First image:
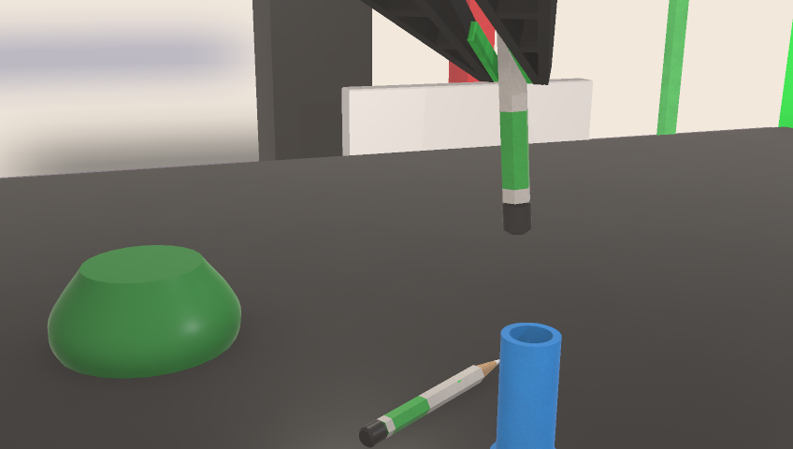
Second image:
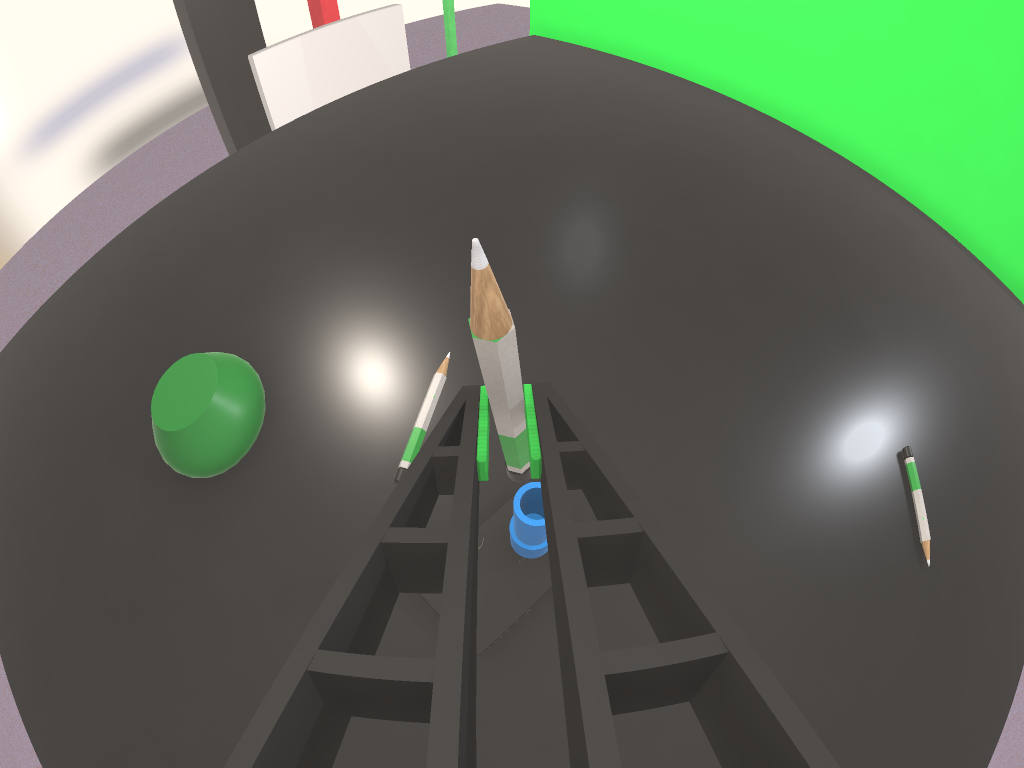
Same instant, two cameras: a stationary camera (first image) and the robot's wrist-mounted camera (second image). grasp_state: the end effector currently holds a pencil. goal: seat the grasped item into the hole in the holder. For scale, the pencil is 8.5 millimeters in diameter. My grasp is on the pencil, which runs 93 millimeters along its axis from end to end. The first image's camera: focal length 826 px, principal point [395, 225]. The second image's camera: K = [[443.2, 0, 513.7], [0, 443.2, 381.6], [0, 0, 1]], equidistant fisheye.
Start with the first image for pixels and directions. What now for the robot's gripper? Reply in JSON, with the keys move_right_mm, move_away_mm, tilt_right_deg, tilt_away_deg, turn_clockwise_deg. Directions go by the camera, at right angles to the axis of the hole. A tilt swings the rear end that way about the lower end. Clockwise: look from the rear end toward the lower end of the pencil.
{"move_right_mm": 5.4, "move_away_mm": -4.0, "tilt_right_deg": 4, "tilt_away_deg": -1, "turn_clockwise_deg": 0}
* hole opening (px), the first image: [531, 334]
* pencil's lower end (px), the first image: [517, 231]
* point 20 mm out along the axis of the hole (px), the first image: [534, 270]
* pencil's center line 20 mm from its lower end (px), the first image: [515, 163]
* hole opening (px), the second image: [536, 503]
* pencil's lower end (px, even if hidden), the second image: [520, 471]
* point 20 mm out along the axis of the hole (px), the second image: [539, 487]
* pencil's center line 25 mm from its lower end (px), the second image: [514, 439]
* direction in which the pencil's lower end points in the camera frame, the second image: [0.08, 0.52, 0.85]
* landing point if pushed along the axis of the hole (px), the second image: [519, 498]
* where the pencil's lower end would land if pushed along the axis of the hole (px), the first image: [512, 327]
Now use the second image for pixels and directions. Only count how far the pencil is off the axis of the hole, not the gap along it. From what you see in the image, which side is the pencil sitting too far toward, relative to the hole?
The left
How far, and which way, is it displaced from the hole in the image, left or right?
6.6 mm left
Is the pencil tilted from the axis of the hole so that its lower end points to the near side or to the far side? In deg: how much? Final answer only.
1.0° to the far side
